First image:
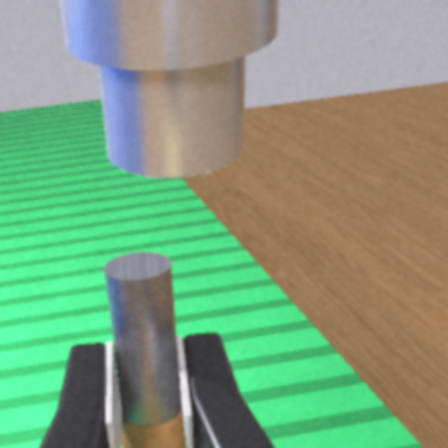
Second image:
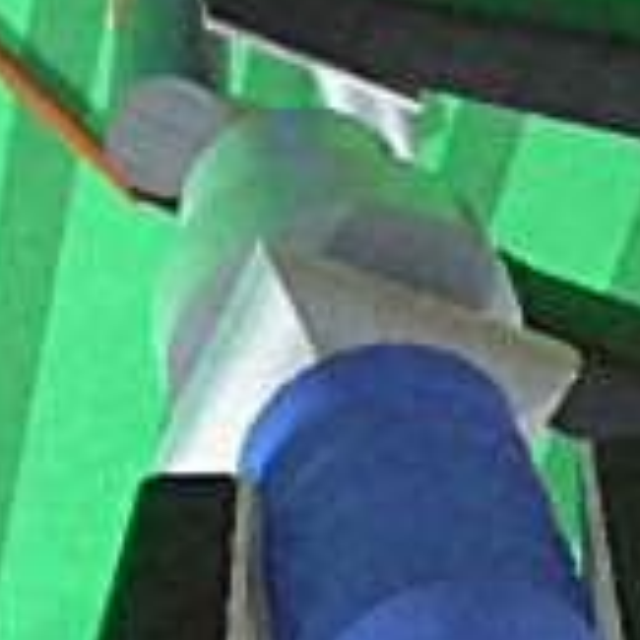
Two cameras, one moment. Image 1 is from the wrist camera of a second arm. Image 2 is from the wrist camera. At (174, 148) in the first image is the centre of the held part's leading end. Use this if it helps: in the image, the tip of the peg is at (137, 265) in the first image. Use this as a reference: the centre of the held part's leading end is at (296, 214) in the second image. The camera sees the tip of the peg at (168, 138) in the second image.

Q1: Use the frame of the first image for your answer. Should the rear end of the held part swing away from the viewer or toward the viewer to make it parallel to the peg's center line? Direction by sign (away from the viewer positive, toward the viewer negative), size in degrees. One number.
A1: 8

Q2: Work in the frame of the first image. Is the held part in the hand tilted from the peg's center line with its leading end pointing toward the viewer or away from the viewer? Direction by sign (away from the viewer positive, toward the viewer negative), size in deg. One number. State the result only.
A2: 8

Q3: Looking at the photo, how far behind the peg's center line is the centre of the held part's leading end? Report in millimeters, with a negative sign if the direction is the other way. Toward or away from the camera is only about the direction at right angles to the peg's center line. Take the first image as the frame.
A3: -11.9

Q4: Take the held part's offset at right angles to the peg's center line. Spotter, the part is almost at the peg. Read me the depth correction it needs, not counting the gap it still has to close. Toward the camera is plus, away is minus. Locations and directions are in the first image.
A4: -11.9 mm

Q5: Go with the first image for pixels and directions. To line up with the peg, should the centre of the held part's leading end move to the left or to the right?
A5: Left

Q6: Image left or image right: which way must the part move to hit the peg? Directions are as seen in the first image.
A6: Image left

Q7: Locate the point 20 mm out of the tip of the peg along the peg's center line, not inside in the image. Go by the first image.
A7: (128, 178)

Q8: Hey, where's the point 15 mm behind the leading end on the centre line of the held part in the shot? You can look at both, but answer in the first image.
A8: (171, 67)

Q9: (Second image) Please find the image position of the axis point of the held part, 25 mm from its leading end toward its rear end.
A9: (335, 333)

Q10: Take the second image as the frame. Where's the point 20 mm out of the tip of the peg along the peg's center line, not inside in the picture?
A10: (166, 213)

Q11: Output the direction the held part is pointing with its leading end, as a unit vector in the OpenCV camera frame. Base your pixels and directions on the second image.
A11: [-0.20, -0.68, 0.71]

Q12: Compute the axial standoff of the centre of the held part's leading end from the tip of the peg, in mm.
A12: 28.5

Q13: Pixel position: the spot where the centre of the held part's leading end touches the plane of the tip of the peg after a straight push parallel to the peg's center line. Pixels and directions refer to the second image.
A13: (288, 105)

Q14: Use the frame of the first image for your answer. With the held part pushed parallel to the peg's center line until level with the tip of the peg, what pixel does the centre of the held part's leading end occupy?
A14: (183, 283)

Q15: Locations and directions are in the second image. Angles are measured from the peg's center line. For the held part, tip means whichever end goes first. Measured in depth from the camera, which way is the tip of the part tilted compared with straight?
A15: Toward the camera

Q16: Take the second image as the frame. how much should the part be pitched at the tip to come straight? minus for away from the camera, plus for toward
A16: -2°
